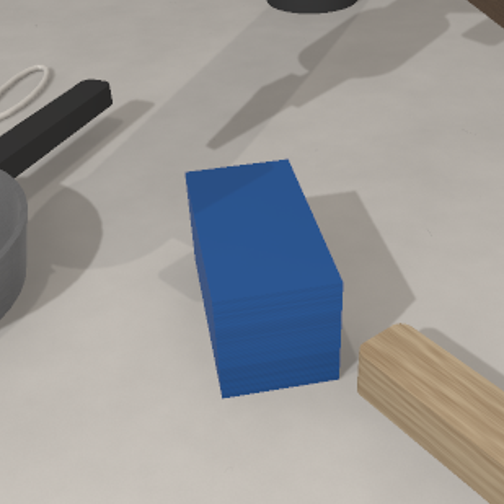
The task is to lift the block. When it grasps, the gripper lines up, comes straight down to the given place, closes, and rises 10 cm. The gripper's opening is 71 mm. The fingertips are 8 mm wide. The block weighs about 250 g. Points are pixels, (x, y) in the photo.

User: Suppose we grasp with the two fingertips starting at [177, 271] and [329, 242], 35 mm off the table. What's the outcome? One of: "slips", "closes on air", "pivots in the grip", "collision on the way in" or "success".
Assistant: success
